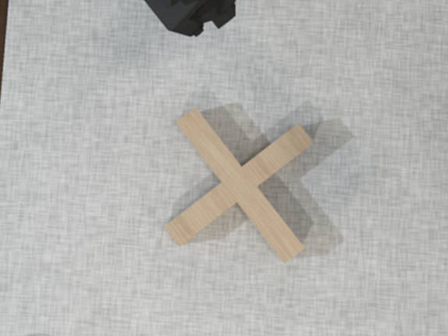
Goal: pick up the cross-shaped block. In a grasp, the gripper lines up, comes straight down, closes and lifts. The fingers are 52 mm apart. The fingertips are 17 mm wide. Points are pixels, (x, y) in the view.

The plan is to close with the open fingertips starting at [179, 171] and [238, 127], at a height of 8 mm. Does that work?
Yes.
